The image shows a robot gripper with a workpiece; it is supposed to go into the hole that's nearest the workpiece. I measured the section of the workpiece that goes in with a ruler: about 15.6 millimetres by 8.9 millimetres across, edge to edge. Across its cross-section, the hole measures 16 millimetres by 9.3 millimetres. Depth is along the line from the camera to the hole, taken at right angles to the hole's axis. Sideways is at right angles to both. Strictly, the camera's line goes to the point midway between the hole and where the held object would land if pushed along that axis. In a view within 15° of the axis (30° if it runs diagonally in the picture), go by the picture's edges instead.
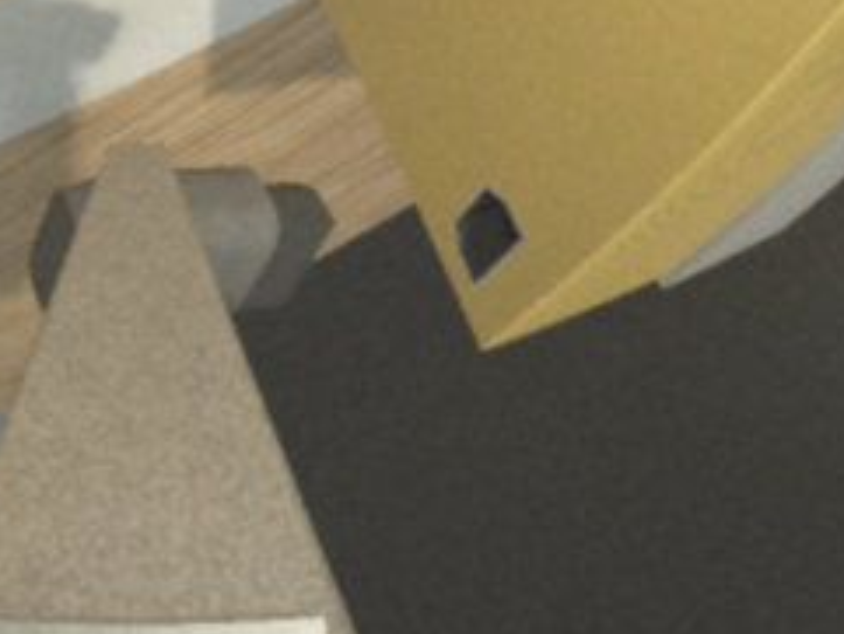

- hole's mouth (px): [483, 233]
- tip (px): [295, 237]
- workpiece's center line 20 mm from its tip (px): [147, 249]
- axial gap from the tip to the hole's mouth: 28.7 mm
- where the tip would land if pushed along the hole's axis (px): [490, 183]
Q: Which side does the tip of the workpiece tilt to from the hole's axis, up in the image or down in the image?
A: down
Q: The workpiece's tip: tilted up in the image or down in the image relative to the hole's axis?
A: down
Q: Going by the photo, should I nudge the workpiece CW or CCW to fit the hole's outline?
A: Nudge it 14° CW.
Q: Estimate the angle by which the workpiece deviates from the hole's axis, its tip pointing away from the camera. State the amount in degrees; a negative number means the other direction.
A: 14
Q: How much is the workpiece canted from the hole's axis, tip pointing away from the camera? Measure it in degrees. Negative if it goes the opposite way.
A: 14
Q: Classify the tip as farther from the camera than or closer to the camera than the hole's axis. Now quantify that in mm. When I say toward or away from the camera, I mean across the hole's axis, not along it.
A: 5.2 mm closer
